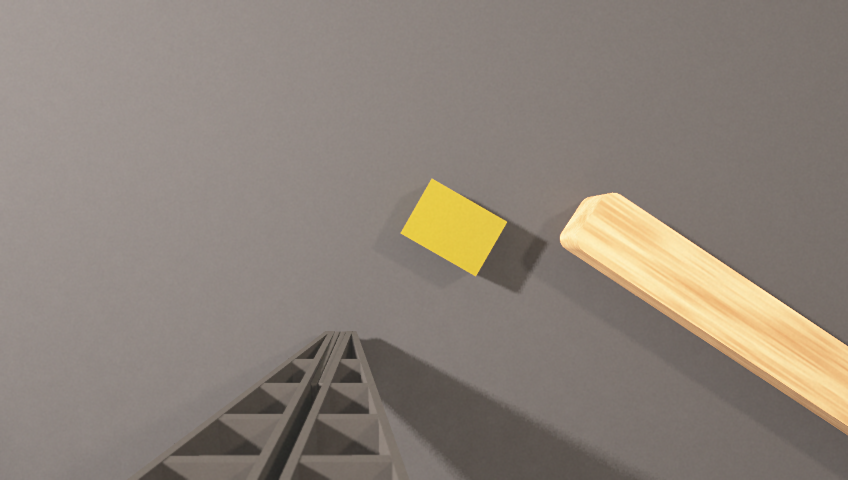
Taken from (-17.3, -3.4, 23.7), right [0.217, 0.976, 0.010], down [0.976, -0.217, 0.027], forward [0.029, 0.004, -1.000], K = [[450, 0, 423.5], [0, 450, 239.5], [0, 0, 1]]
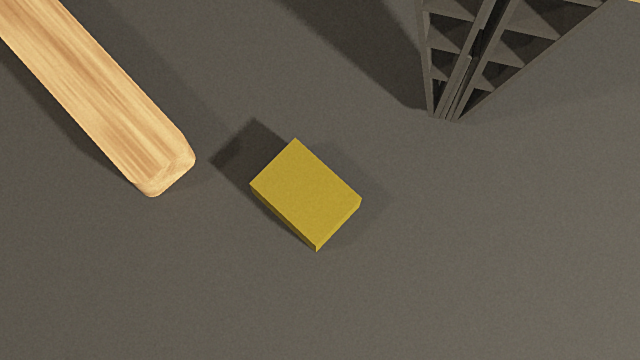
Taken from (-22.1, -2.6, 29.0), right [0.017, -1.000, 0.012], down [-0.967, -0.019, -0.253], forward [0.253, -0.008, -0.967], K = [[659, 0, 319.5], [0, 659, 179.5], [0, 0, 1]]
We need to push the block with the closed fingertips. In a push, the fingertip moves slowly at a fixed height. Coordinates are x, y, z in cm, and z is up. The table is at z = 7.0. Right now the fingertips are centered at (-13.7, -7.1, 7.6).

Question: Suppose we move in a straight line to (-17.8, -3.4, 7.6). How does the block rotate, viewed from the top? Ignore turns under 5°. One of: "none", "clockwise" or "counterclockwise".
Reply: clockwise
